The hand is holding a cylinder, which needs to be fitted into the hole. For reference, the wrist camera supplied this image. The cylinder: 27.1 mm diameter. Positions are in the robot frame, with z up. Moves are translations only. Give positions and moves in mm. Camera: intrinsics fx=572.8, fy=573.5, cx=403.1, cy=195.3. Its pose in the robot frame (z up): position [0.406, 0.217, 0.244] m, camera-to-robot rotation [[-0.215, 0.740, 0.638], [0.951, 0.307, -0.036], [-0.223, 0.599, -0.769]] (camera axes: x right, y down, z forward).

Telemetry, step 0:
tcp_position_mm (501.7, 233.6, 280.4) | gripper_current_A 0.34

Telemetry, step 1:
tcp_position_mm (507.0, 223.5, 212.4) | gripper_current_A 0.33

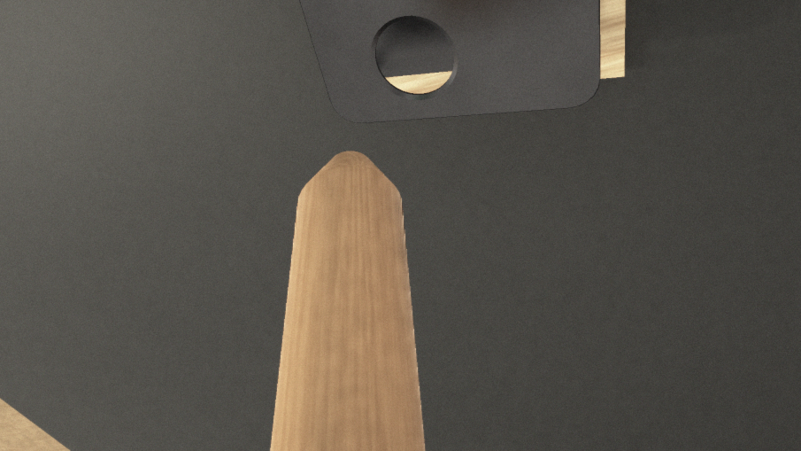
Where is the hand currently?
(507.0, 223.5, 212.4)
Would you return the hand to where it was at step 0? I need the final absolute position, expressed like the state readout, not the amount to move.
(501.7, 233.6, 280.4)
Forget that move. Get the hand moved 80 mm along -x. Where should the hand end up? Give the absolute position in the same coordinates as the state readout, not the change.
(427.0, 223.5, 212.4)
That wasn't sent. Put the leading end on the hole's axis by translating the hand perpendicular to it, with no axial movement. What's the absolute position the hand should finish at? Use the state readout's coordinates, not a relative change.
(503.3, 226.3, 212.4)
